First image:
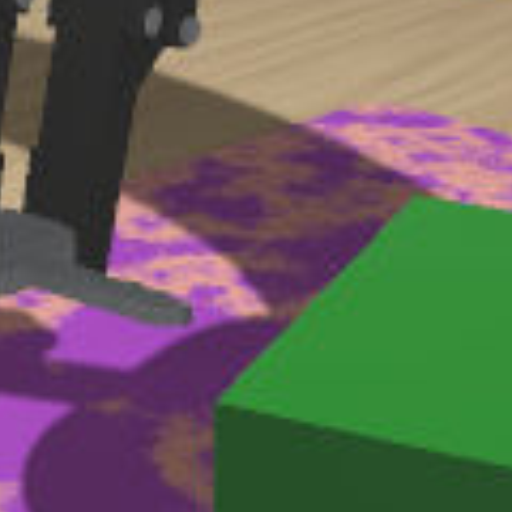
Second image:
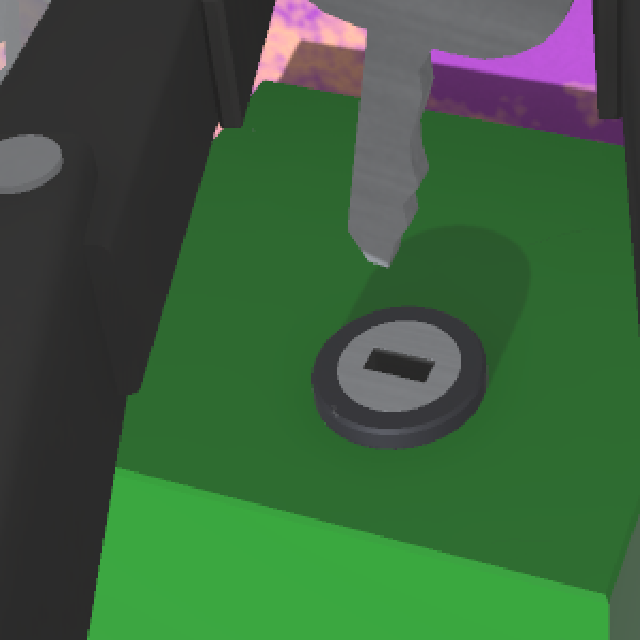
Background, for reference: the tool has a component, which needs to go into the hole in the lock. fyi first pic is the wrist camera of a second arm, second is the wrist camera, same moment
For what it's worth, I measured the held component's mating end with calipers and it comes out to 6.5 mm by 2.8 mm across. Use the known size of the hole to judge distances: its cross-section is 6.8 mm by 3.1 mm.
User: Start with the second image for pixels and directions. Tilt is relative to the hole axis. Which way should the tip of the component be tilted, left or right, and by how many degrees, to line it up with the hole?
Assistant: Right, 9 degrees
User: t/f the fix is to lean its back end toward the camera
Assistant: false
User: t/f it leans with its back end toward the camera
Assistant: true
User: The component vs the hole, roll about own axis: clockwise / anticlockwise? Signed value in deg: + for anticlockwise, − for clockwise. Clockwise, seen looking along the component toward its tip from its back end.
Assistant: +3
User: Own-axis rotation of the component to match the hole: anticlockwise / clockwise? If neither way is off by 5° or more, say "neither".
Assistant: neither
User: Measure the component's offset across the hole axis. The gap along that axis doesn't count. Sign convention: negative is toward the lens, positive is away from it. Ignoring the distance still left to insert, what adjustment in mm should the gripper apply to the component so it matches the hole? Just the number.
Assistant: 6.3
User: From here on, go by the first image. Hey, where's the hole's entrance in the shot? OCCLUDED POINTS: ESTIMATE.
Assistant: [321, 393]
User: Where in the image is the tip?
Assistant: [187, 315]
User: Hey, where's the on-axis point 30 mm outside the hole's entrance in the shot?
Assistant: [116, 347]
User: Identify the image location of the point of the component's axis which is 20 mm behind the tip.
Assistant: [73, 280]
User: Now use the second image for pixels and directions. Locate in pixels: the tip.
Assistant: [384, 254]
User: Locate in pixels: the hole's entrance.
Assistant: [399, 364]
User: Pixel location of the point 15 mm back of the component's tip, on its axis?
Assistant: [399, 128]
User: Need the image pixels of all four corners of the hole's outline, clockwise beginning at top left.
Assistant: [374, 347], [436, 361], [424, 383], [362, 368]
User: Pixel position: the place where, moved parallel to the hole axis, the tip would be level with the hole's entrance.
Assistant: [400, 412]
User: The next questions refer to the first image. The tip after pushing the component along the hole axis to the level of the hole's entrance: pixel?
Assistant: [330, 345]
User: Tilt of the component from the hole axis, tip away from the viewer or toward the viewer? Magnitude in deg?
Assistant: Toward, 9°
